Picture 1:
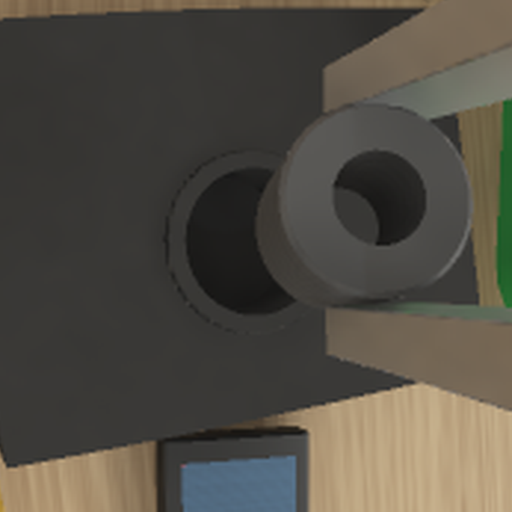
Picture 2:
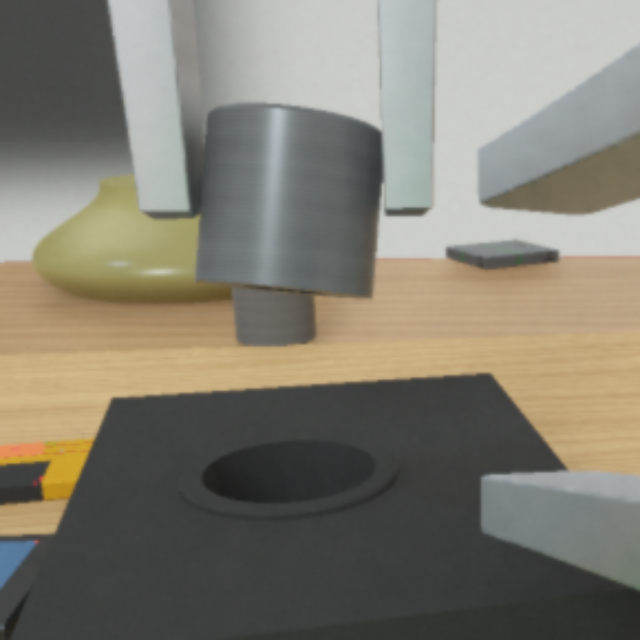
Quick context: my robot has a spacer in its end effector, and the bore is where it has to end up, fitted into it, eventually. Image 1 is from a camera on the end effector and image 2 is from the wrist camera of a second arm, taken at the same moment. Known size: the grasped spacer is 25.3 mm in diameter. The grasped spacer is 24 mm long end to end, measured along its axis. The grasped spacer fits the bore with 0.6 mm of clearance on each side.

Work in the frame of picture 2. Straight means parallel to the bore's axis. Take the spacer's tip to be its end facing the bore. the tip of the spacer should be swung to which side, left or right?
right

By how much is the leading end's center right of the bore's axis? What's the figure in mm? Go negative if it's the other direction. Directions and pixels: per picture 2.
1

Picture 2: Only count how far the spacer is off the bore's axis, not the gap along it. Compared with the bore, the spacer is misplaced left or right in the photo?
Right

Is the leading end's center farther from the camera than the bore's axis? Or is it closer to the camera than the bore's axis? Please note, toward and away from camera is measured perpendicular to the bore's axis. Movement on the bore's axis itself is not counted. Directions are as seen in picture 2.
closer

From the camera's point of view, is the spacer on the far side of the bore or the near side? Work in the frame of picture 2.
The near side

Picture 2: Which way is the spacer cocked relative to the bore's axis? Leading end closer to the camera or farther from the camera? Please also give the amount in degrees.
13.3 degrees closer
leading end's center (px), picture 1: [339, 227]
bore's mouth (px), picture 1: [256, 241]
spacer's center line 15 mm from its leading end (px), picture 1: [362, 210]
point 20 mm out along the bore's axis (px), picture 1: [302, 237]
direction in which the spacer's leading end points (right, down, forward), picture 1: [-0.24, 0.14, 0.96]
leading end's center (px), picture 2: [285, 290]
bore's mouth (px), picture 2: [290, 469]
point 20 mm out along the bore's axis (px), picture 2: [282, 344]
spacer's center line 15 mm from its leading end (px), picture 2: [293, 186]
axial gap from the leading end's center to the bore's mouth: 29 mm
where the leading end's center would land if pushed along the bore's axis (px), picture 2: [297, 474]
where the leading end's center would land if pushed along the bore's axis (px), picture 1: [268, 234]

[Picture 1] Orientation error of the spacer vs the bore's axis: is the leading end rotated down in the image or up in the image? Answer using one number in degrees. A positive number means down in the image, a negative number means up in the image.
7.8

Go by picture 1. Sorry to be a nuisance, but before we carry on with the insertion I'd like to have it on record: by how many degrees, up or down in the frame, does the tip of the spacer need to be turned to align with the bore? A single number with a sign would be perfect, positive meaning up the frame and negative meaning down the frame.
+7.8°
